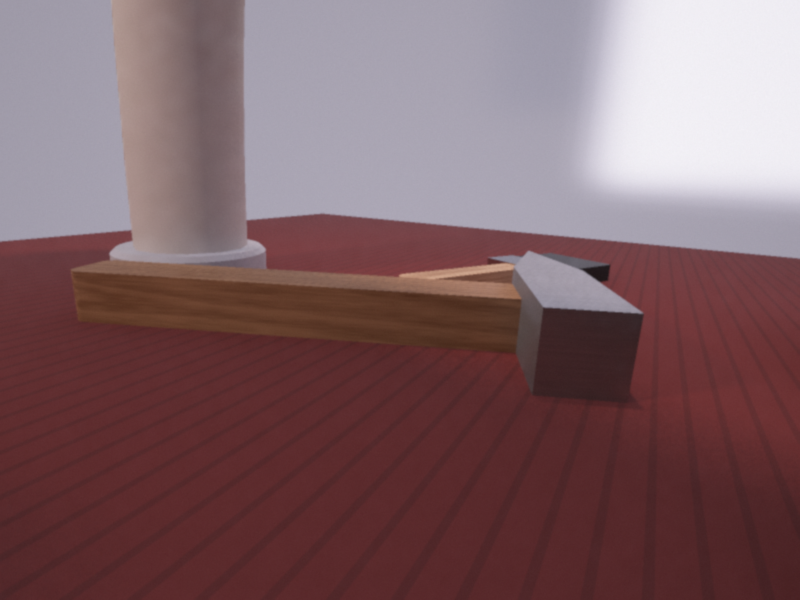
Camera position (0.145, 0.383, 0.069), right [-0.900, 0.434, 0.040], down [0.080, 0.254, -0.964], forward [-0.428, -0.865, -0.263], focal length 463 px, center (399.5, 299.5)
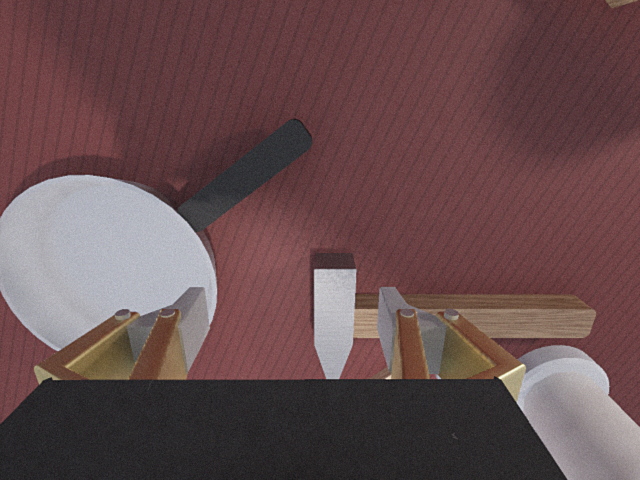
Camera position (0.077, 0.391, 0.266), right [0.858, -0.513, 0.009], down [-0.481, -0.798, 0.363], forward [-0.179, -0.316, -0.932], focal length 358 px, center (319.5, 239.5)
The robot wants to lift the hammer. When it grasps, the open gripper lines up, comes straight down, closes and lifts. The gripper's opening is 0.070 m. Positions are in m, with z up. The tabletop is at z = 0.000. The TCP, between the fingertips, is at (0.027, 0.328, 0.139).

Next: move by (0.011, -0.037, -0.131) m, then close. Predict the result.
It slips out as the fingers close.

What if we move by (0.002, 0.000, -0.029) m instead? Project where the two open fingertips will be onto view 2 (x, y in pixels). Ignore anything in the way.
(227, 274) and (372, 274)

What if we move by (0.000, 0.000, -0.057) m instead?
(236, 252) and (361, 253)

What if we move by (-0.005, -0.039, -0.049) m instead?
(265, 316) and (387, 316)

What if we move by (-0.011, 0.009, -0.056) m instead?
(209, 250) and (336, 250)
